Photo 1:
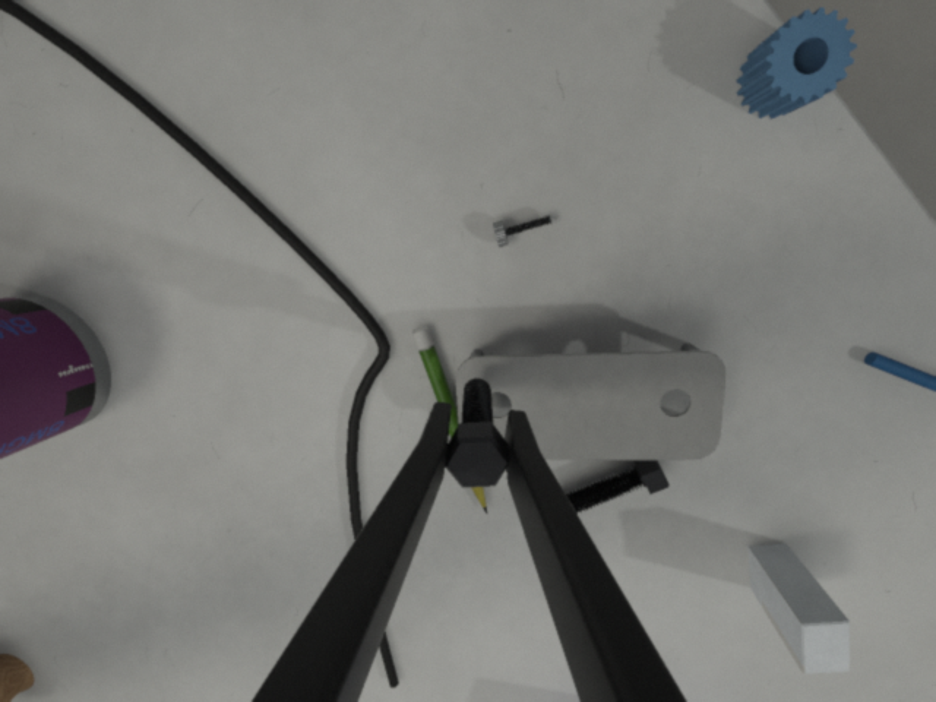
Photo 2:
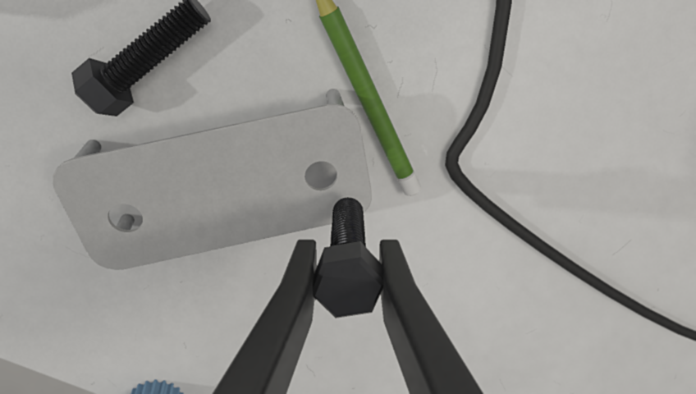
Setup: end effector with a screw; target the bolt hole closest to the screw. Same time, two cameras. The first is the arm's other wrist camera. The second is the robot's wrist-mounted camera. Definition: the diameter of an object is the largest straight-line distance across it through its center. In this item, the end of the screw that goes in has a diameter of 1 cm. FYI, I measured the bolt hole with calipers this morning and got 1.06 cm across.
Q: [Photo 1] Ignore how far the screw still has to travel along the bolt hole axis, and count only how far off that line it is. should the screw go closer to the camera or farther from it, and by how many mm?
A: farther from the camera, 7.1 mm
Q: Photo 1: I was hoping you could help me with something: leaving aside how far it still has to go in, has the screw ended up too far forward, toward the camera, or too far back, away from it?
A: forward
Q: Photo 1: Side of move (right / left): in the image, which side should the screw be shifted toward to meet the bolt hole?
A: Right
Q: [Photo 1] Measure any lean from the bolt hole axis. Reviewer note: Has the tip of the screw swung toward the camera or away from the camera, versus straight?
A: The tip has swung 5° toward the camera.
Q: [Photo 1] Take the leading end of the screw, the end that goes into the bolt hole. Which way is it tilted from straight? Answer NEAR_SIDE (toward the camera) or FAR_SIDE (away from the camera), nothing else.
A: NEAR_SIDE
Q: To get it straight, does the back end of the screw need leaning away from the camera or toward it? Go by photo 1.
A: Toward the camera
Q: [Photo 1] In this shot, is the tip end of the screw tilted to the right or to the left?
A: It's tilted to the left.
